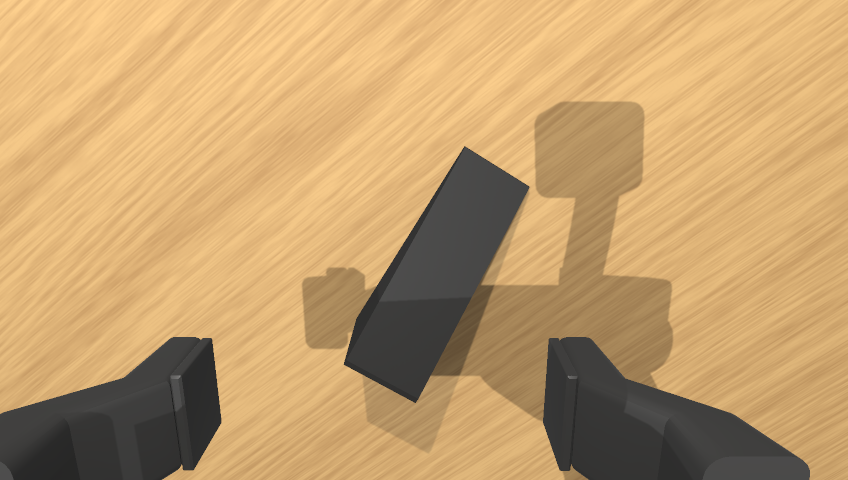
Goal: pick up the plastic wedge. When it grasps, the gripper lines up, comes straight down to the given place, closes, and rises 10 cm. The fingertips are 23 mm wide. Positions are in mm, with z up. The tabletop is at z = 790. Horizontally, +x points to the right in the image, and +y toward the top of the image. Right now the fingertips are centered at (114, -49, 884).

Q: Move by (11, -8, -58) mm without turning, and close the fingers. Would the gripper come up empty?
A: Yes
